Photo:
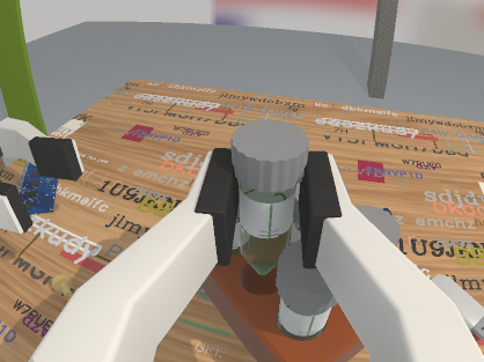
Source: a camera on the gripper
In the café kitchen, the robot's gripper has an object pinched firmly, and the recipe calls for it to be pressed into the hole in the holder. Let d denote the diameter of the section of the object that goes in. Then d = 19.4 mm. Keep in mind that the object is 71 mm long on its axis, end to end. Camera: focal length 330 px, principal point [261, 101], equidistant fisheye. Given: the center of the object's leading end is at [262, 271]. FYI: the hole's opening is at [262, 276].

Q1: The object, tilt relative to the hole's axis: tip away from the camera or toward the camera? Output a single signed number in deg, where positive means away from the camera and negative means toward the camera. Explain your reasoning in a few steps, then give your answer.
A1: Tip at [262, 271]
50 mm back along its center line: [267, 189]
If it were straight, that would be at [266, 187]
The difference has a component of 1.8 px toward the camera
At about 1.85 px/mm, that's 1.8 / 1.85 = 1.0 mm
Its tail end leans asin(1.0 / 50) = 1° that way, so its tip points away from the camera
=> 1
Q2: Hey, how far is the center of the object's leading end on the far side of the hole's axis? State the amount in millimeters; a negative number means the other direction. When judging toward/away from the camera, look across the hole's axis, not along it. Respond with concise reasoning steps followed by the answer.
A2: Tip at [262, 271], hole at [262, 276]
Gap along the axis ≈ 3.3 mm
Pushed straight in, it lands at [262, 275]
Its miss has a component of 1.4 px away from the camera
Scale that way ≈ 1.75 px/mm
Offset = 1.4 / 1.75 = 0.8 mm
=> 0.8
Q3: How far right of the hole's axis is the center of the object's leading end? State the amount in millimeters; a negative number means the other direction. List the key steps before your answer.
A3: Tip at [262, 271], hole at [262, 276]
Gap along the axis ≈ 3.3 mm
Pushed straight in, it lands at [262, 275]
Its miss has a component of 0.2 px left
Scale that way ≈ 2.23 px/mm
Offset = 0.2 / 2.23 = 0.1 mm
=> -0.1
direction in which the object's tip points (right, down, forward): [-0.03, 0.90, 0.44]
